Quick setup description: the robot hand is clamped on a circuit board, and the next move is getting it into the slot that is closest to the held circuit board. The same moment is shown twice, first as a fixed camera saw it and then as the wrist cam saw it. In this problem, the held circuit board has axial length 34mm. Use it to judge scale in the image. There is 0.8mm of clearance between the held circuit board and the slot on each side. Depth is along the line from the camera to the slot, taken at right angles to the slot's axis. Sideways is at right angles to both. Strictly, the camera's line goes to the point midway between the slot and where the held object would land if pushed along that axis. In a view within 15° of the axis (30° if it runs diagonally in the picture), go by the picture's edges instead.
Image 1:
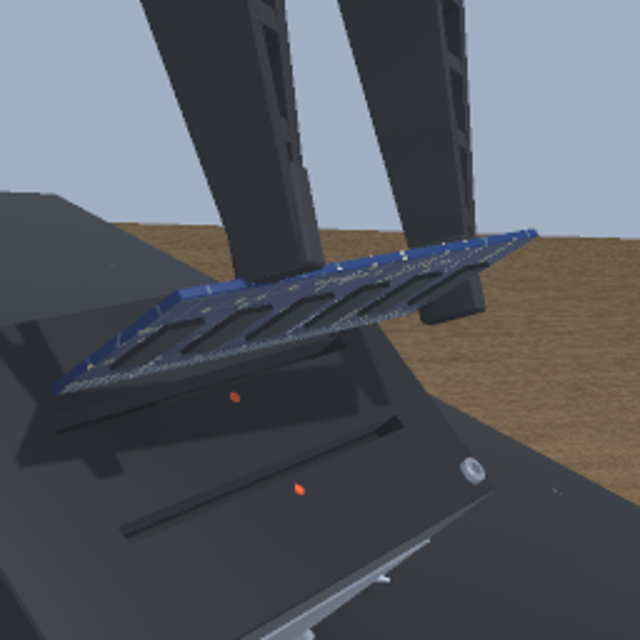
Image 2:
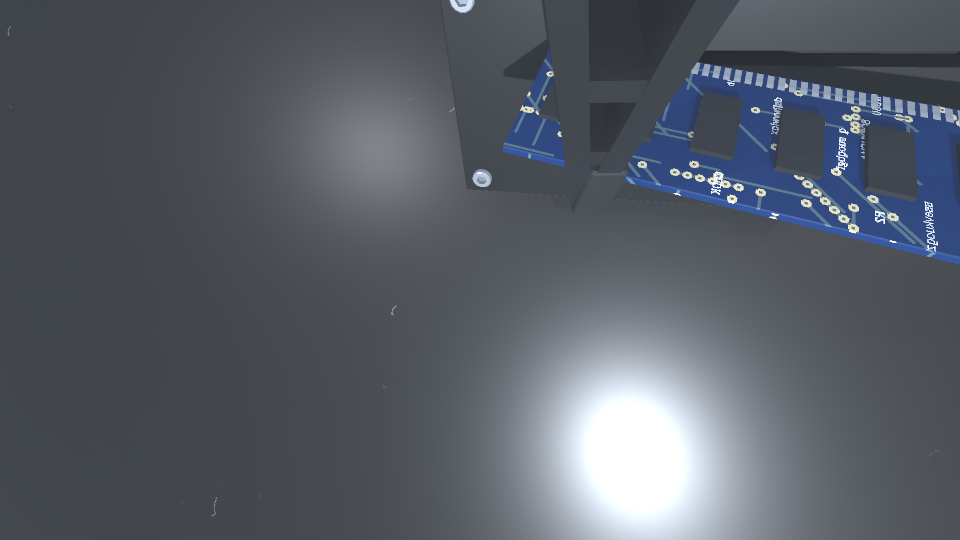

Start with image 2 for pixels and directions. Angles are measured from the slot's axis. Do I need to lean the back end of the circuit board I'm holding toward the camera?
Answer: Yes.
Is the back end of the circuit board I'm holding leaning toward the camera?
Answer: No.
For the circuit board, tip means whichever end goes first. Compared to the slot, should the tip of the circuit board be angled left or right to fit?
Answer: Left.
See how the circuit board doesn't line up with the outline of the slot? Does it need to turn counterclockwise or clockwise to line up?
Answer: counterclockwise
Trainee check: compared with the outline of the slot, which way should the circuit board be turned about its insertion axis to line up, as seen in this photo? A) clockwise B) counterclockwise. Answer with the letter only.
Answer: B
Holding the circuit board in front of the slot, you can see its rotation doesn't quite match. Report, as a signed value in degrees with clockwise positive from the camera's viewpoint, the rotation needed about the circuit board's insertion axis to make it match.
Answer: -5 degrees
